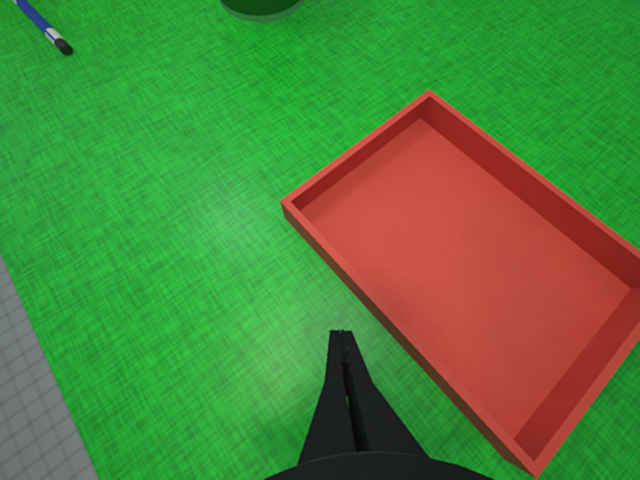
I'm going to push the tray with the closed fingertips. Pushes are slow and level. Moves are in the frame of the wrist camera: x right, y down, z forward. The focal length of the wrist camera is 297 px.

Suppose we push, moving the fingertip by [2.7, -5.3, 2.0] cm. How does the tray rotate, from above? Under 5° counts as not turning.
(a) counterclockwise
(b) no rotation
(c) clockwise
c

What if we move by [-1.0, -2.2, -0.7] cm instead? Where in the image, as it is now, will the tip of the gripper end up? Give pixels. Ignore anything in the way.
[320, 300]

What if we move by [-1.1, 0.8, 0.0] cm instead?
[317, 361]

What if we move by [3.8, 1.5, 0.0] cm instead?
[420, 377]
